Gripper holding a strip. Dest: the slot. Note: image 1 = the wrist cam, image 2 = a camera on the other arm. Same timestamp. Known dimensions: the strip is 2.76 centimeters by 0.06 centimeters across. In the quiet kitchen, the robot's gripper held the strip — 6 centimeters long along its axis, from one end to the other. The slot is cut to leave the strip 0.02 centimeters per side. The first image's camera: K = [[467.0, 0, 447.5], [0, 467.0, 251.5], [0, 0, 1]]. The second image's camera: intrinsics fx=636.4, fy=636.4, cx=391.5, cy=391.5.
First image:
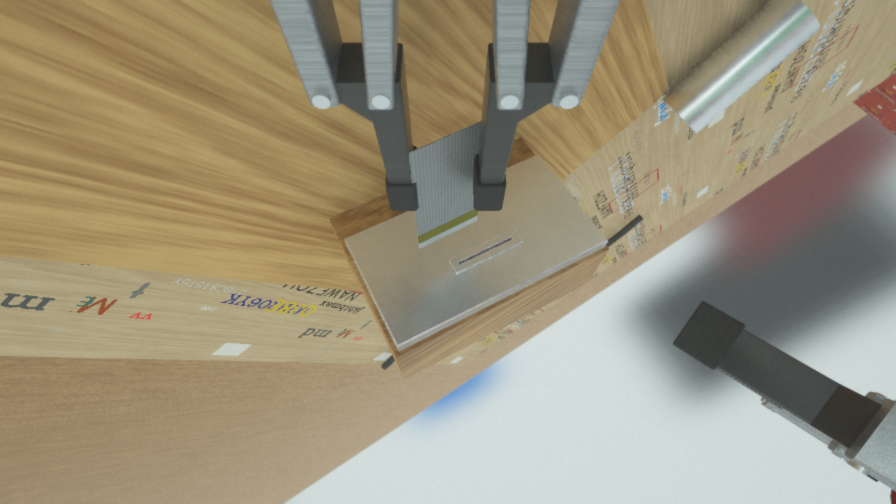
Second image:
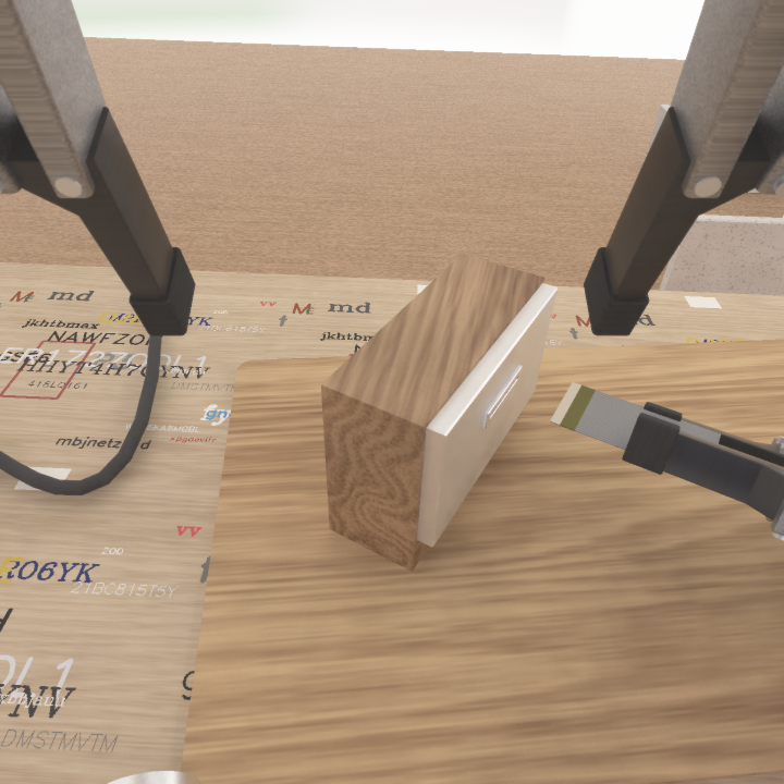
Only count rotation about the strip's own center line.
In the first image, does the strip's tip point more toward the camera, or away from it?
Away
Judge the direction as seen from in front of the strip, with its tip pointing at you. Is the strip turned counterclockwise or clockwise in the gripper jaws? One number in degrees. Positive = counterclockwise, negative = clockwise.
-30
